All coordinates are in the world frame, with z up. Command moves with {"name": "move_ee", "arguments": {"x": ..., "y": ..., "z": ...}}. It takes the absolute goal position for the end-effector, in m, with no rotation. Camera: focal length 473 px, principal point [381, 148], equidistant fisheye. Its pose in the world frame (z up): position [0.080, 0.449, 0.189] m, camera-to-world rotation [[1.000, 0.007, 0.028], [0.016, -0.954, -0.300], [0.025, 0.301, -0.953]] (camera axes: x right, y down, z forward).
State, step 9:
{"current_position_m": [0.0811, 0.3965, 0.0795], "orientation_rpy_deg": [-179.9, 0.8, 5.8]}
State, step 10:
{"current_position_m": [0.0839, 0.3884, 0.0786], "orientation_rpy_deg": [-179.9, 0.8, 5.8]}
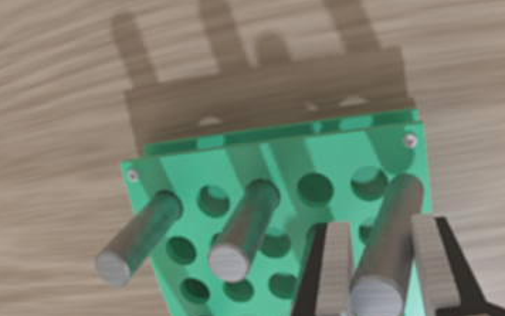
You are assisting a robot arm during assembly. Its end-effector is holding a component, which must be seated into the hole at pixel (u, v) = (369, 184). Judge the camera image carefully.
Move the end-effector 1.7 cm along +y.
{"name": "move_ee", "arguments": {"x": 0.0839, "y": 0.4054, "z": 0.0786}}
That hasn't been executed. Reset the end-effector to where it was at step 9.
{"name": "move_ee", "arguments": {"x": 0.0811, "y": 0.3965, "z": 0.0795}}
